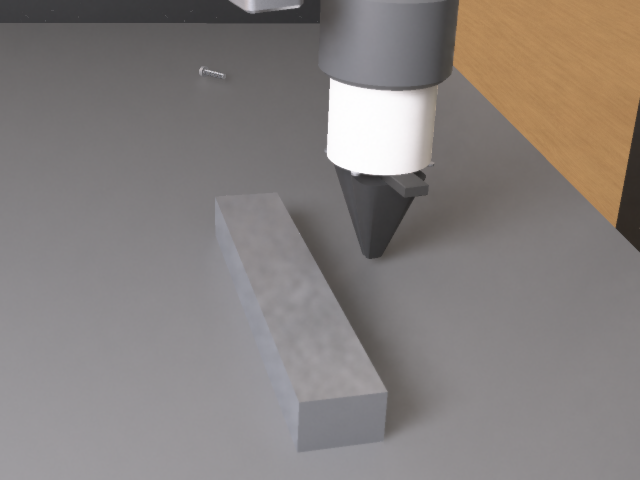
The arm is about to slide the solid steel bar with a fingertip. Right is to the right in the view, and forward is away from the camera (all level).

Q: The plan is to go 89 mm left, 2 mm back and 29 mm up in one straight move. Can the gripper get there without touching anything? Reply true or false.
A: false
